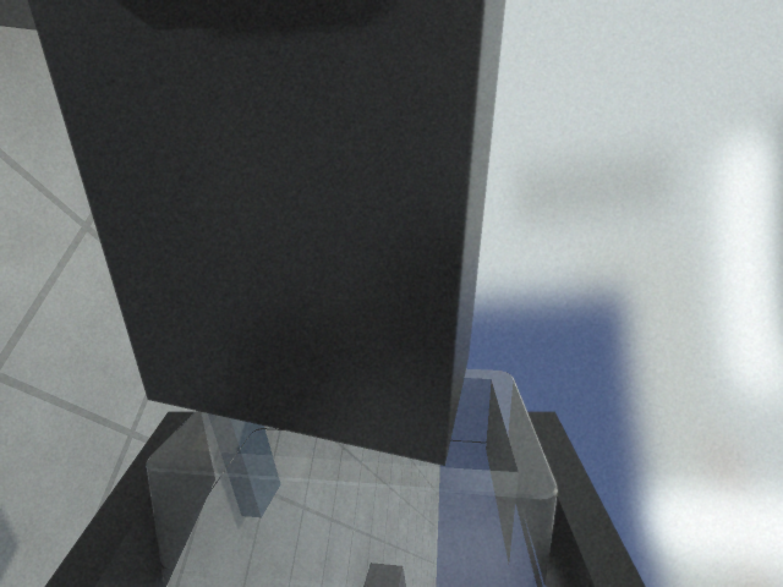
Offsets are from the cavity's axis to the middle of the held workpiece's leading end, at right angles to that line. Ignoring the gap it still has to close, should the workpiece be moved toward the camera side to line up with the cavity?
No

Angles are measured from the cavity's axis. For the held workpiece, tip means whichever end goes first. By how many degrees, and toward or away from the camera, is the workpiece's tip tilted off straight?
11 degrees, away from the camera.

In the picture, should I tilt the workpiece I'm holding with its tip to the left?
Yes

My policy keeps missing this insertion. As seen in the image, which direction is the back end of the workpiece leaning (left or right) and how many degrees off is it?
Left, 2 degrees

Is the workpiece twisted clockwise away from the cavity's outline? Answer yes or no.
Yes

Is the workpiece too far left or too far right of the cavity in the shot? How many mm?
Left, 9 mm

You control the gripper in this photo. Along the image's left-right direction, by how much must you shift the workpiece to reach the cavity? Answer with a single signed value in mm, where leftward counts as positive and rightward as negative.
-9 mm

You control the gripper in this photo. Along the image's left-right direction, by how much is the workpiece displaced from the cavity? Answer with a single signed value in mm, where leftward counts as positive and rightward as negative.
+9 mm

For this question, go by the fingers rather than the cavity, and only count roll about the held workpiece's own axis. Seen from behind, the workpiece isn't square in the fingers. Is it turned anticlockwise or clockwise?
clockwise

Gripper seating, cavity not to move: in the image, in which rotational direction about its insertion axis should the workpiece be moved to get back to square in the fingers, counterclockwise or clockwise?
Counterclockwise

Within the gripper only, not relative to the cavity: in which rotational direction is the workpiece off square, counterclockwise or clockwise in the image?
Clockwise
